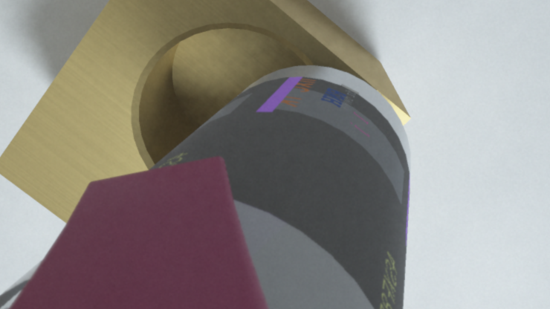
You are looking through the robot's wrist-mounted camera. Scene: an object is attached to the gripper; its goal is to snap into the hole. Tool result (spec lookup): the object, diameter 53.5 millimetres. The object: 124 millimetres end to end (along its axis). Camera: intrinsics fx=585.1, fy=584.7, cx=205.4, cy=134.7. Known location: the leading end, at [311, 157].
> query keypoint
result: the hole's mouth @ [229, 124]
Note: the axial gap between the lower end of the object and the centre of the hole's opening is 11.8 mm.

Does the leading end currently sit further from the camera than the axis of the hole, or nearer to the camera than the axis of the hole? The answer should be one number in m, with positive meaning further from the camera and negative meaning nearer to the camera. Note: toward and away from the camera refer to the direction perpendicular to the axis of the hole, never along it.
0.0023

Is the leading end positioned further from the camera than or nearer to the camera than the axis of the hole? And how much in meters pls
0.0023 m further

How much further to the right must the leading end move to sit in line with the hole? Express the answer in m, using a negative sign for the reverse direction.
-0.0248

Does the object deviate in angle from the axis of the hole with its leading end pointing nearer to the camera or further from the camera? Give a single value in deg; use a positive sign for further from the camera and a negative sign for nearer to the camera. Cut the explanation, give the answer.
1

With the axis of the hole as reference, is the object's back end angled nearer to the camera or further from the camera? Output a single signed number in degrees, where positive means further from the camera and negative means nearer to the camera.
-1

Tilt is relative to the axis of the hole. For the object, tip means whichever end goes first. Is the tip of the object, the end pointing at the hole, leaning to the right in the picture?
Yes

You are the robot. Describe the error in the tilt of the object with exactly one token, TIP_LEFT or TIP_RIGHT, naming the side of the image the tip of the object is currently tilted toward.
TIP_RIGHT
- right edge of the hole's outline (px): [325, 136]
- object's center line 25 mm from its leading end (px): [293, 191]
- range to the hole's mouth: 17.8 cm
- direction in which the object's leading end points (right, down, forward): [0.33, -0.30, 0.89]
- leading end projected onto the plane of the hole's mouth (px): [310, 142]
